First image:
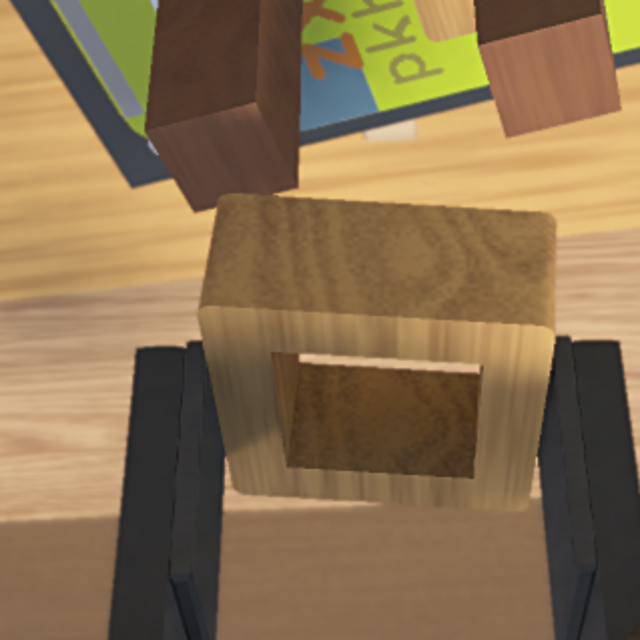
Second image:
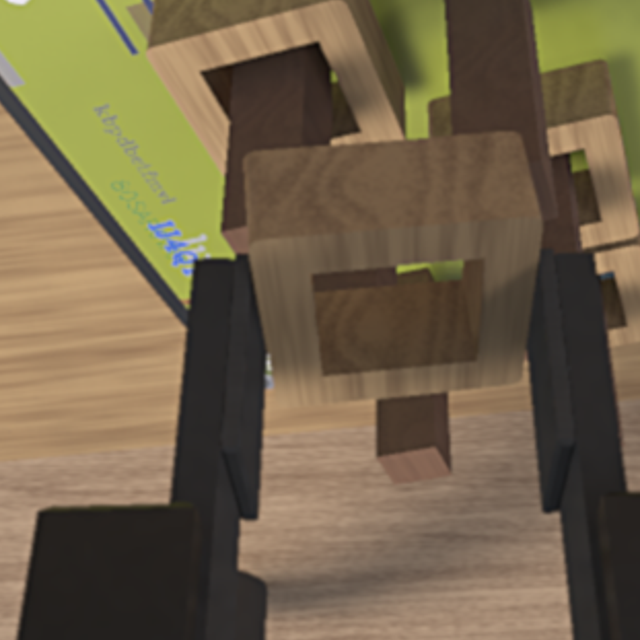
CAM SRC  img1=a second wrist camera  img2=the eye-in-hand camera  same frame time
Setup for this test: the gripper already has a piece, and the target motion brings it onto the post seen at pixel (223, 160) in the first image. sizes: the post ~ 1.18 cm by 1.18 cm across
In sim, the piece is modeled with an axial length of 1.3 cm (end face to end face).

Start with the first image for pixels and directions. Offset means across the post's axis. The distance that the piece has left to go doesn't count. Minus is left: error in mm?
17 mm

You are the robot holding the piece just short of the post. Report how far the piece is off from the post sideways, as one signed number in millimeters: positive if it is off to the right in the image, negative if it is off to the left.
+17 mm

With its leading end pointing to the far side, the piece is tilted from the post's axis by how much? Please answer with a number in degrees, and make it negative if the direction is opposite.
-2

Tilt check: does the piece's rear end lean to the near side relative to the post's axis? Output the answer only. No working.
no

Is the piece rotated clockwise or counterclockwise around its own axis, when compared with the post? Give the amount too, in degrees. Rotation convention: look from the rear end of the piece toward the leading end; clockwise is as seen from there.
clockwise, 17°

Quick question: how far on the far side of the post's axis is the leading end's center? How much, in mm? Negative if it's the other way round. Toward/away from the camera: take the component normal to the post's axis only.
+7

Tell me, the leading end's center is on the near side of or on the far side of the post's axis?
far side

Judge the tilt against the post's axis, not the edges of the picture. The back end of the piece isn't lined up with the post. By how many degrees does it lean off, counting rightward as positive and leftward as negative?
-5°

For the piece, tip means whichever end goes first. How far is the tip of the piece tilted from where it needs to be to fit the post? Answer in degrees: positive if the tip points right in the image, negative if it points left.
+5°

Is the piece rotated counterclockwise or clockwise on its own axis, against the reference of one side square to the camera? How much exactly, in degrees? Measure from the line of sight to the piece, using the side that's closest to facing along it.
counterclockwise, 4°
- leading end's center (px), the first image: (389, 310)
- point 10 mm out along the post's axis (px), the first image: (219, 233)
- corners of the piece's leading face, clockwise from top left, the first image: (216, 189), (559, 210), (530, 408), (249, 391)
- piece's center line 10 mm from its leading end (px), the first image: (381, 390)
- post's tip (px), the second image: (507, 199)
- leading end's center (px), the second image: (386, 235)
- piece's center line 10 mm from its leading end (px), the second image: (396, 297)
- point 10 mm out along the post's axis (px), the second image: (512, 256)
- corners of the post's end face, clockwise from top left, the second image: (454, 179), (541, 160), (557, 217), (476, 235)
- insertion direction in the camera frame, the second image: [-0.04, -0.85, 0.52]
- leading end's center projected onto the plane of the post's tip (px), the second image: (385, 158)
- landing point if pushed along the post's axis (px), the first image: (386, 216)

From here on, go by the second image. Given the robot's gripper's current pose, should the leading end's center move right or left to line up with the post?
right

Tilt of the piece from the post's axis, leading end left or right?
left
